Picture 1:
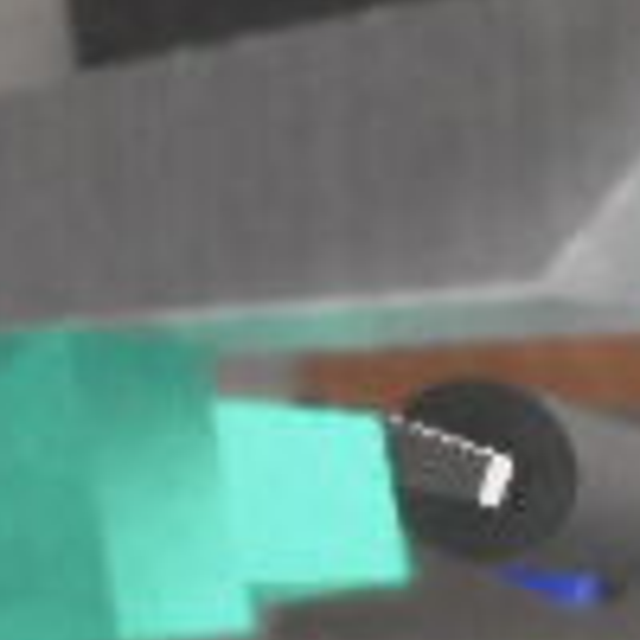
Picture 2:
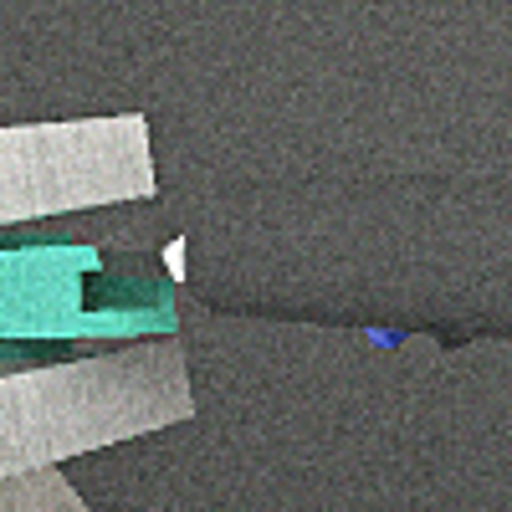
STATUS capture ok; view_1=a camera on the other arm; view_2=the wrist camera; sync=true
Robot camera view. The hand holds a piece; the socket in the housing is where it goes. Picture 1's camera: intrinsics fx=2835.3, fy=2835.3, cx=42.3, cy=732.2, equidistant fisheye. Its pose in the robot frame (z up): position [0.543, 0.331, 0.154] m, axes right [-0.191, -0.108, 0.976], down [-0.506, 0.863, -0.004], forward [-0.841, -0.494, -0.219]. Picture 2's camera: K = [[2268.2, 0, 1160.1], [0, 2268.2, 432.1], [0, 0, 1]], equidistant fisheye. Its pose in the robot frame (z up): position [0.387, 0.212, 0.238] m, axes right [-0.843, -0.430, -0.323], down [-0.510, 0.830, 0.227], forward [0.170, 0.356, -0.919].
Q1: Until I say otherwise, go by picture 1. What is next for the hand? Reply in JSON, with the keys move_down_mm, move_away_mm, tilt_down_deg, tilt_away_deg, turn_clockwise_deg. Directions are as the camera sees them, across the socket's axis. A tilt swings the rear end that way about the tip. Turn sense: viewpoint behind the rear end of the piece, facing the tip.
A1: {"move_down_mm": 3.0, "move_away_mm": 0.6, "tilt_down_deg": -3, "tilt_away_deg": 1, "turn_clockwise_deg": 30}
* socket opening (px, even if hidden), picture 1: (281, 520)
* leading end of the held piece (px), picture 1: (336, 435)
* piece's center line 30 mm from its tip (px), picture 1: (598, 499)
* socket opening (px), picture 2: (117, 289)
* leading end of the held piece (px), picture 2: (121, 241)
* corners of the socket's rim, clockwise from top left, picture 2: (79, 270), (153, 268), (154, 309), (80, 311)
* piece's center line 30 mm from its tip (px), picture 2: (412, 253)
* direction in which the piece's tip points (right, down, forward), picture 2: [-0.82, -0.08, 0.57]
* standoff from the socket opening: 3.1 mm
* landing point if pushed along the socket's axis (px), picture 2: (97, 243)
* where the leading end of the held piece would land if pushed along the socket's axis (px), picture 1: (302, 432)

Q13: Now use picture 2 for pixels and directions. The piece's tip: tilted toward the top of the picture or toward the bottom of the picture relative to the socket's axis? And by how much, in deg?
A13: up, 4°

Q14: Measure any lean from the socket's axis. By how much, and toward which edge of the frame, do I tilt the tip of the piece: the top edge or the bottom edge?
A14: 4° toward the bottom edge
